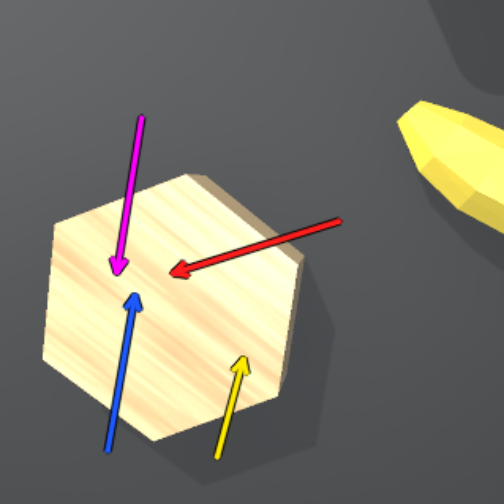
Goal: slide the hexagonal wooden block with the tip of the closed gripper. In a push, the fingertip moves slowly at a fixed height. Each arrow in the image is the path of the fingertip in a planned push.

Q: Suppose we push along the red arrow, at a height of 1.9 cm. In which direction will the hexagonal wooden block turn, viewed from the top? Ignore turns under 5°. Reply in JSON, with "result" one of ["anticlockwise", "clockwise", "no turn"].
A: {"result": "anticlockwise"}
